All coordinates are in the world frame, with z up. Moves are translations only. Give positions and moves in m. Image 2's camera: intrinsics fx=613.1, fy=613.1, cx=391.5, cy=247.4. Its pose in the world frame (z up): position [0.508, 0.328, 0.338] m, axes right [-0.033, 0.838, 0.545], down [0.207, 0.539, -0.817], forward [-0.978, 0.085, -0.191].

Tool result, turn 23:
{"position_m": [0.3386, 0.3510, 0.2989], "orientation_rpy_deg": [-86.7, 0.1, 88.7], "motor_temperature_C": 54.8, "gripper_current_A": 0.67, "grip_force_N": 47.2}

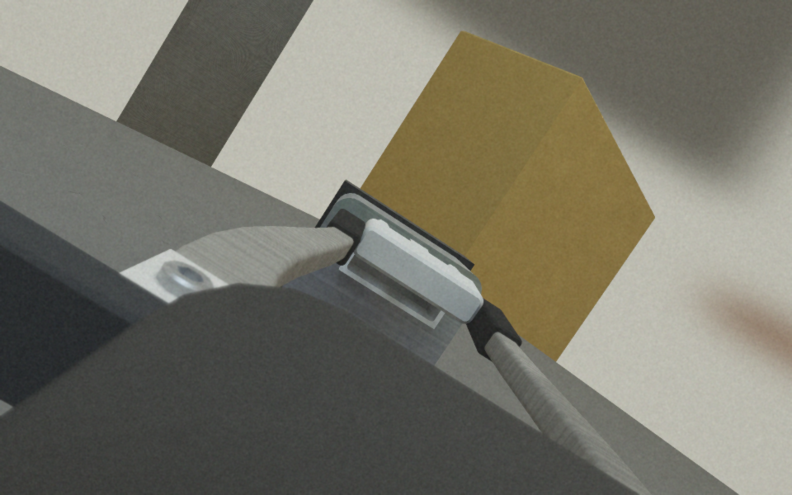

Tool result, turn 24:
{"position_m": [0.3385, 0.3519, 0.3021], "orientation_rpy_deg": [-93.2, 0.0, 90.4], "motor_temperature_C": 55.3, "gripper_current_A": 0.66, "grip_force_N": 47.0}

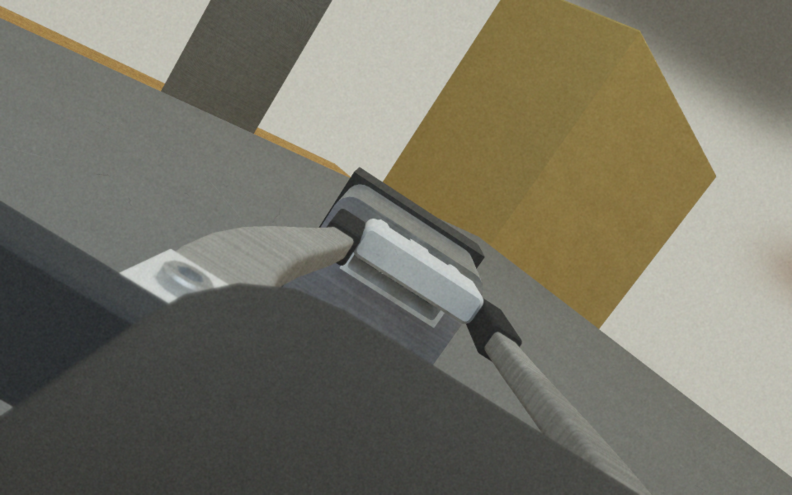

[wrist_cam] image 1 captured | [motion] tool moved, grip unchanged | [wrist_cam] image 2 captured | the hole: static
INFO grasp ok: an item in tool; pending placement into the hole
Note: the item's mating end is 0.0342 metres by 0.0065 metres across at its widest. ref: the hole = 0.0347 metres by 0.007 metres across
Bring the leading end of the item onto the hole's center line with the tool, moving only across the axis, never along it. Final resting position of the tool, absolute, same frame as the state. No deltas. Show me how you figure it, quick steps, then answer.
Now at [0.3385, 0.3519, 0.3021]
Move by [0.0000, 0.0014, -0.0131]
x: 0.3385 + 0.0000 = 0.3385
y: 0.3519 + 0.0014 = 0.3533
z: 0.3021 - 0.0131 = 0.2890
So: [0.3385, 0.3533, 0.2890]
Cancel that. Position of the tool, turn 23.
[0.3386, 0.3510, 0.2989]
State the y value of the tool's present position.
0.3519 m
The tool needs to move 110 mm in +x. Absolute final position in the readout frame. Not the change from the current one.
[0.4485, 0.3519, 0.3021]
